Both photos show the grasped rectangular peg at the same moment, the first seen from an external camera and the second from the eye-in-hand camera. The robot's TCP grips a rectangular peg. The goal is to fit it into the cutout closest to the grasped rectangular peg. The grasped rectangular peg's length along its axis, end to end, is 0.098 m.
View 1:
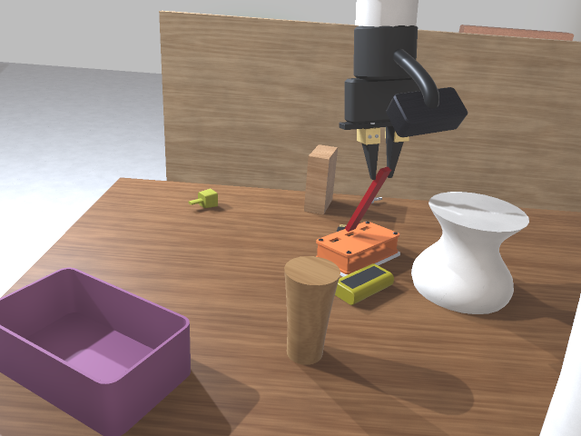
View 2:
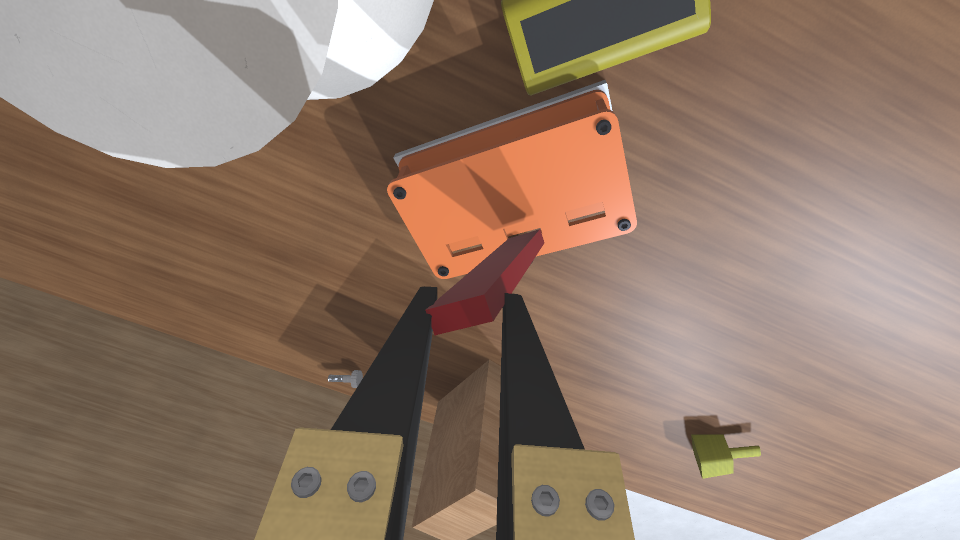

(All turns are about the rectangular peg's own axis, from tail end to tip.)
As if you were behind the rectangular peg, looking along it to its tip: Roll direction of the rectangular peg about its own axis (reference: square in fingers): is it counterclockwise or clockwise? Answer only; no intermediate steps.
counterclockwise
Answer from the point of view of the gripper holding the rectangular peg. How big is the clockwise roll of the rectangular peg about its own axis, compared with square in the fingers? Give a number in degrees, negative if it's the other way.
-24.2
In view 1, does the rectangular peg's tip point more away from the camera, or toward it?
away
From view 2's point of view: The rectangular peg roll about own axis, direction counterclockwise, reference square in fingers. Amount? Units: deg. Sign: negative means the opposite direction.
24.2
